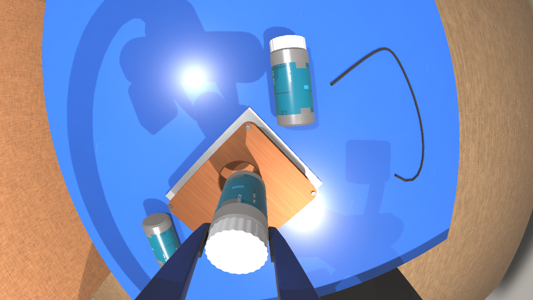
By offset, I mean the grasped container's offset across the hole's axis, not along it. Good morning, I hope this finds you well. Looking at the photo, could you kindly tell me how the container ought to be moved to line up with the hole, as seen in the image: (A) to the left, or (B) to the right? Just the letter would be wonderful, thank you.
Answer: A
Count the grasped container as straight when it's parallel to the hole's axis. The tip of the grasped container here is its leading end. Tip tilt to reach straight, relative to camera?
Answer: 4° away from the camera.
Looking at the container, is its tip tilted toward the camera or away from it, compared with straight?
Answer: toward
